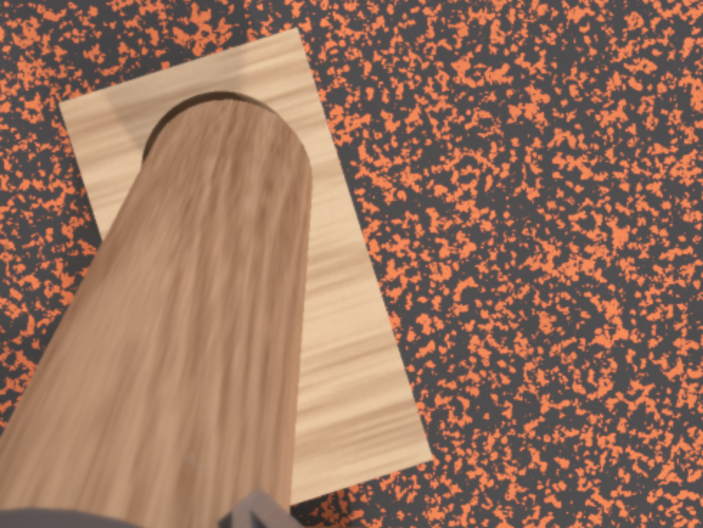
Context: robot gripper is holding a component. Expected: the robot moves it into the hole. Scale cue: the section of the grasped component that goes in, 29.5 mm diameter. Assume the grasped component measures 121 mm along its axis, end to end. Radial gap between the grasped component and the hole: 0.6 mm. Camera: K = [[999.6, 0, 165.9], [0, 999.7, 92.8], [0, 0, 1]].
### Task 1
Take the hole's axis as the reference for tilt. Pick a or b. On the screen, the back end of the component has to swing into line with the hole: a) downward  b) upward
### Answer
b

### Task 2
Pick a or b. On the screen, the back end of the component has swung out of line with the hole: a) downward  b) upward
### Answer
a

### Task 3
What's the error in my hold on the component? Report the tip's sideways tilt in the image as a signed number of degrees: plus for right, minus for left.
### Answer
10°

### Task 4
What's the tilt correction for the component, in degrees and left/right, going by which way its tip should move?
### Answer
10° left

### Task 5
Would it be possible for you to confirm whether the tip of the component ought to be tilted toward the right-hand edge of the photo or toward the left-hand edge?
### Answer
It ought to be tilted toward the left-hand edge.
